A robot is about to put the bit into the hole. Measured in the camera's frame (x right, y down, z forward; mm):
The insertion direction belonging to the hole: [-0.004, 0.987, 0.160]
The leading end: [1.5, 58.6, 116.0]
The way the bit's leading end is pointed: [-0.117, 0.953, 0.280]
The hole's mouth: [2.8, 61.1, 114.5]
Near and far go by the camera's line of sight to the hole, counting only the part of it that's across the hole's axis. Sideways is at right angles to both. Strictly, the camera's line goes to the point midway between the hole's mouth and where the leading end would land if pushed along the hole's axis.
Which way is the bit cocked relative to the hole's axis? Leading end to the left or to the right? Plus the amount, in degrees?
Left, 7 deg

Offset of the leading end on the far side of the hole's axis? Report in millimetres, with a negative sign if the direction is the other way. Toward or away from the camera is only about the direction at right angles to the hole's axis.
1.8

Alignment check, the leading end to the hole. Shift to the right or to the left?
Right

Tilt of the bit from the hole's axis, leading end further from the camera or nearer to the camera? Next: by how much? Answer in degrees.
Further, 7 deg
